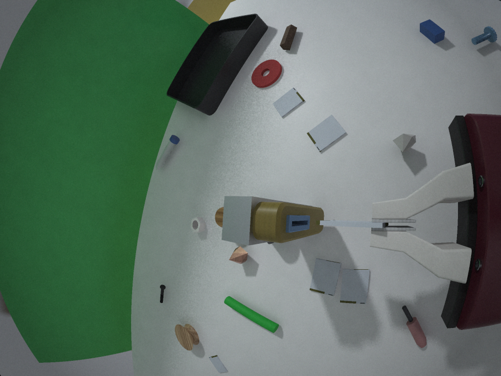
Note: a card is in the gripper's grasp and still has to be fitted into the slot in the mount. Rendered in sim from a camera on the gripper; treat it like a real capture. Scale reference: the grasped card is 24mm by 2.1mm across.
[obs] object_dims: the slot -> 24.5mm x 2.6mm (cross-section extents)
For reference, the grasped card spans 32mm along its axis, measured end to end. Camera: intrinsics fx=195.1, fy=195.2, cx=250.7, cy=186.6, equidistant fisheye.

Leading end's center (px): (326, 222)
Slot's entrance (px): (301, 223)
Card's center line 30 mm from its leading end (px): (381, 224)
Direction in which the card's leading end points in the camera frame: [-0.69, 0.05, 0.72]
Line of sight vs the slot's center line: 69°
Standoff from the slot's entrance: 14.7 mm
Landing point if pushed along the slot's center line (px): (300, 220)
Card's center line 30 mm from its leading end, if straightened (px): (382, 223)
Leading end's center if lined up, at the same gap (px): (326, 224)
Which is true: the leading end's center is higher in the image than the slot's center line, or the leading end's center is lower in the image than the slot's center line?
Higher
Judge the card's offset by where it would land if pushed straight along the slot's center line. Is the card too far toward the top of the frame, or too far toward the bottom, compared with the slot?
Too far toward the top
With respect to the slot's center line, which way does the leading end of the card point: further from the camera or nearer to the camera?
Further
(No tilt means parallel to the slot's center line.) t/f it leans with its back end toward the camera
true
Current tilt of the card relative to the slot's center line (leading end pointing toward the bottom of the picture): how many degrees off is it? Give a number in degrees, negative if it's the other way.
0
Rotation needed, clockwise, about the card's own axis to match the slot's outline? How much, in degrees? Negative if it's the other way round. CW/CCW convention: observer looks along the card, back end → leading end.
0
